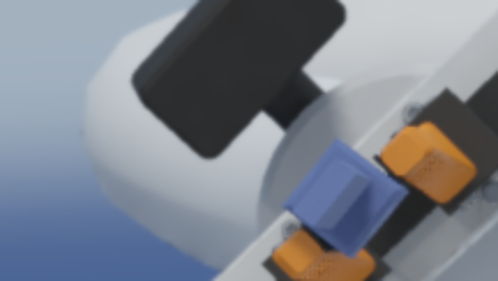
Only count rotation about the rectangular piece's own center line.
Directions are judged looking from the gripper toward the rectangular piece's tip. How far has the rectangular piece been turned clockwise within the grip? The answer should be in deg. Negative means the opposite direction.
7.8
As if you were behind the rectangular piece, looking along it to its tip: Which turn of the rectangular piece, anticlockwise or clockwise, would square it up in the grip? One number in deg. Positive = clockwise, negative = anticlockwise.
-7.8
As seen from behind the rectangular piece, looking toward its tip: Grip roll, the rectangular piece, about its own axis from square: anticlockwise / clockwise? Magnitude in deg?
7.8° clockwise
